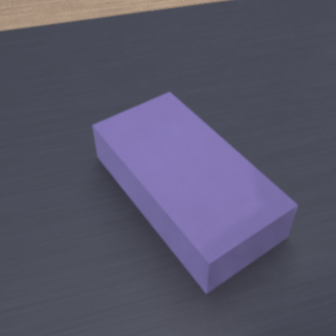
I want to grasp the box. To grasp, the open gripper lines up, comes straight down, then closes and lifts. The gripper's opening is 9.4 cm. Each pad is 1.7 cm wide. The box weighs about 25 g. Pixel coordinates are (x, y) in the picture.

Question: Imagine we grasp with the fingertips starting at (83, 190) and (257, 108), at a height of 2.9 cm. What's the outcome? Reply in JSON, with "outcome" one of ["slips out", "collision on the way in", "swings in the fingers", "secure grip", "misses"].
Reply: {"outcome": "misses"}
